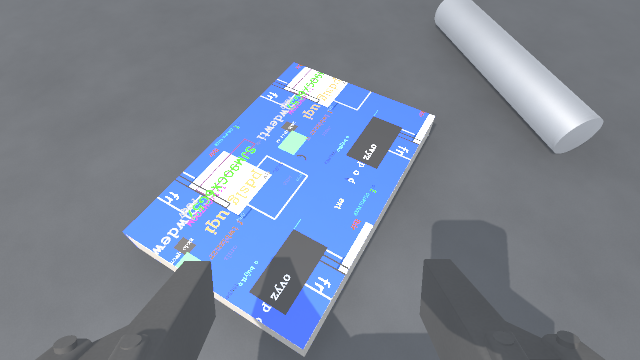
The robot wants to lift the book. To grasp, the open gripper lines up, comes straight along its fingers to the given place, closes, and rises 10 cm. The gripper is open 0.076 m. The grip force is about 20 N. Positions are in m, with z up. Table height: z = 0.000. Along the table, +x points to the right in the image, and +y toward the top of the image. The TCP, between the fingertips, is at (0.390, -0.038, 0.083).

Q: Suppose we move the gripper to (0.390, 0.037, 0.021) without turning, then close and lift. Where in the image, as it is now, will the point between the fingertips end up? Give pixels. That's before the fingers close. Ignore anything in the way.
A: (319, 203)

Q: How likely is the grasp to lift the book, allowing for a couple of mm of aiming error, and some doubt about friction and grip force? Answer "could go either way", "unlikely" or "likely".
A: unlikely

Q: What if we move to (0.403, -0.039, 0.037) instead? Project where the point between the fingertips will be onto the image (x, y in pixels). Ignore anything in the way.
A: (346, 325)
